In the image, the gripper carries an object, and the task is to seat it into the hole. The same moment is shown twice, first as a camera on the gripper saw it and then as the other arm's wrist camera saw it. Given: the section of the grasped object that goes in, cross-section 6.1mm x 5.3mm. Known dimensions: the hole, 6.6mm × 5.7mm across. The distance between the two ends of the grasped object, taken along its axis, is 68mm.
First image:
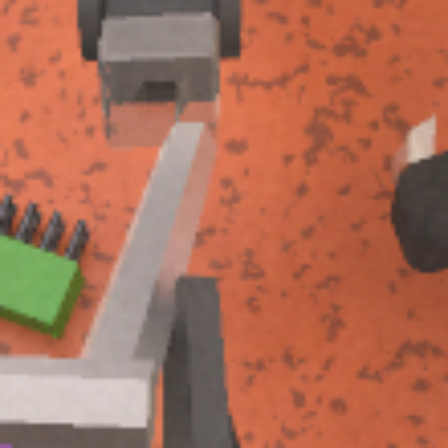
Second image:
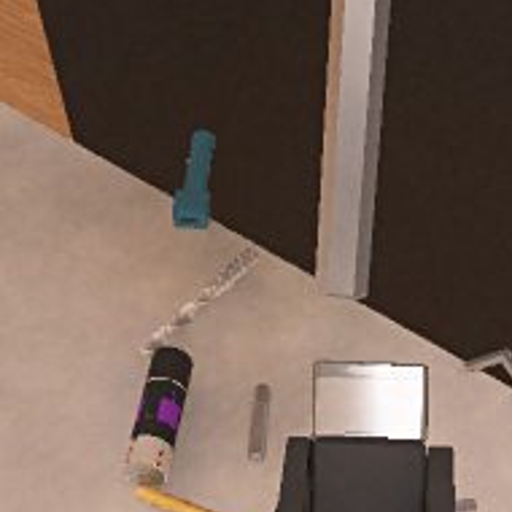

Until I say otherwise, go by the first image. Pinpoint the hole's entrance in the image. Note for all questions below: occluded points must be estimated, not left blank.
[159, 103]
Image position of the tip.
[190, 145]
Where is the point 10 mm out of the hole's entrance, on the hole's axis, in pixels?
[156, 156]
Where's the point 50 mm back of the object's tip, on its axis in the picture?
[133, 320]
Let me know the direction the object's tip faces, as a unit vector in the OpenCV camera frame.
[0.15, -0.46, 0.88]
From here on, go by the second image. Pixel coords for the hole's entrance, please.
[370, 370]
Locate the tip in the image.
[340, 295]
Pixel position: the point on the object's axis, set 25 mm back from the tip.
[357, 53]
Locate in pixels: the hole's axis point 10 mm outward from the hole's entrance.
[371, 285]
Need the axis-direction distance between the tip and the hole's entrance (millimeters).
8.6 mm
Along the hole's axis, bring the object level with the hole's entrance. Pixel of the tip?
[339, 369]
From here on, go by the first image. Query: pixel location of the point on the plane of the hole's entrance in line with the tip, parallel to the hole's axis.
[191, 100]
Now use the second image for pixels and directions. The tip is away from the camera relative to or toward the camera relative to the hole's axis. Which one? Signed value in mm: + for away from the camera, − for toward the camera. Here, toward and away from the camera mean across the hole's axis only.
-0.2
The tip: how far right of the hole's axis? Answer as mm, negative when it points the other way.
-3.6
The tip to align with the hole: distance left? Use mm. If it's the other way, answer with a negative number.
-3.6
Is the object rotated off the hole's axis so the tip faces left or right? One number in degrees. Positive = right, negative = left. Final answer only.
-3.3
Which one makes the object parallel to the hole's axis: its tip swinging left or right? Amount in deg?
Right, 3.3°
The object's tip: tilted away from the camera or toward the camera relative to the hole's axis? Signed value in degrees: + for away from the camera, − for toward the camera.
20.2
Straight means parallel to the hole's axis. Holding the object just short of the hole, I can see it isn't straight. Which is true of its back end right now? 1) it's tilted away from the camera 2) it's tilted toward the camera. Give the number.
2
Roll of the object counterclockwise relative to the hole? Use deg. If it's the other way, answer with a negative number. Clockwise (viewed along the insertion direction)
-1.6
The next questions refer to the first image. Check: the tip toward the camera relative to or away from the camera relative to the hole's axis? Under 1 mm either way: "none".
none
